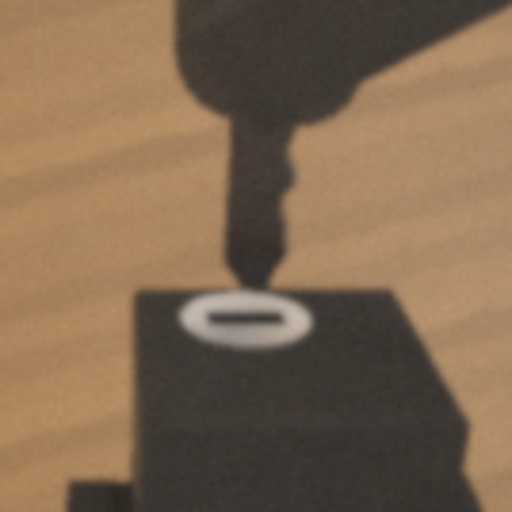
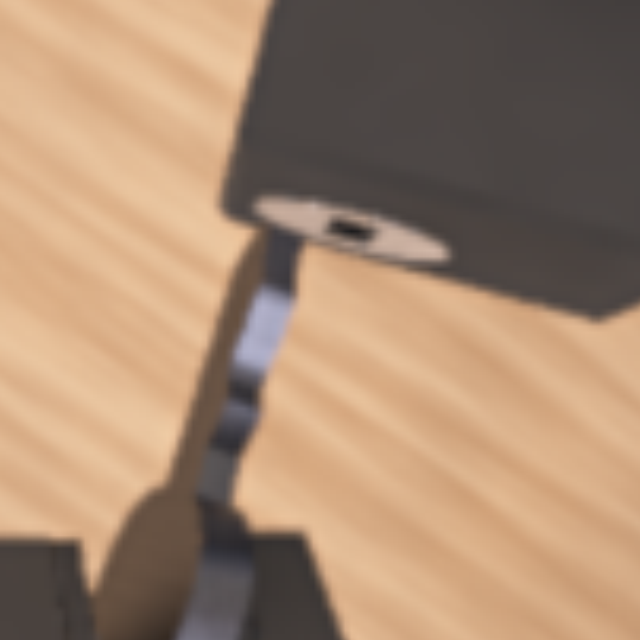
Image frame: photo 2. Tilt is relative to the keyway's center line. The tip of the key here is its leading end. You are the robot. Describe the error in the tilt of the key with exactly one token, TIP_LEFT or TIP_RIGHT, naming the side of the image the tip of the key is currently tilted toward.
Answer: TIP_RIGHT
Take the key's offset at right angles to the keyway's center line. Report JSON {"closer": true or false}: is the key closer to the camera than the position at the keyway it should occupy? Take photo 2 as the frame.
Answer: {"closer": true}
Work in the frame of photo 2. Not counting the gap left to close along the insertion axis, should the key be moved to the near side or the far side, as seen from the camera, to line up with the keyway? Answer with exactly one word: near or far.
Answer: far
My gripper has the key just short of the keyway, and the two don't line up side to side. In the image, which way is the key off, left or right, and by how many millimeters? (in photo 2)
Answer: Left, 4.5 mm
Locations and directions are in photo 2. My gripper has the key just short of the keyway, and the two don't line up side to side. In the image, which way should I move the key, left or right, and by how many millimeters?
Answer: Right, 4.5 mm
